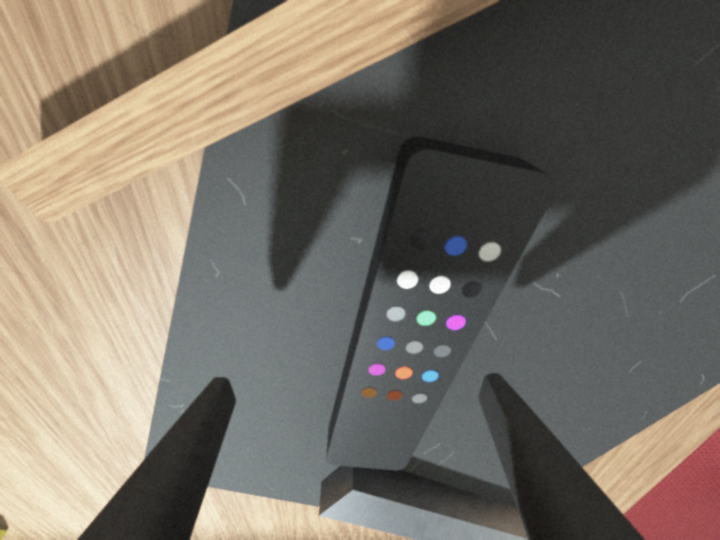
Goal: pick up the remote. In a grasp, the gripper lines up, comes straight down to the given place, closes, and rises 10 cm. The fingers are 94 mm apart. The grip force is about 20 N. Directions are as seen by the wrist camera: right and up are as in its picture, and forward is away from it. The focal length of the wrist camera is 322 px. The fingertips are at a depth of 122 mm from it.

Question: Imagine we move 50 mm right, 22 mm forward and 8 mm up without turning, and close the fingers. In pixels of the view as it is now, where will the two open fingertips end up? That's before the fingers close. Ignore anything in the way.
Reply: (363, 352) and (573, 349)

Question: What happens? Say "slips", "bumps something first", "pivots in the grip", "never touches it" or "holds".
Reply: bumps something first

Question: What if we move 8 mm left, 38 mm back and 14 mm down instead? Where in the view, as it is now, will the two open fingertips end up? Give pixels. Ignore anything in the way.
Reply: (144, 496) and (504, 490)

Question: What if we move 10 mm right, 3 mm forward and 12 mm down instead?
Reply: (261, 417) and (503, 414)
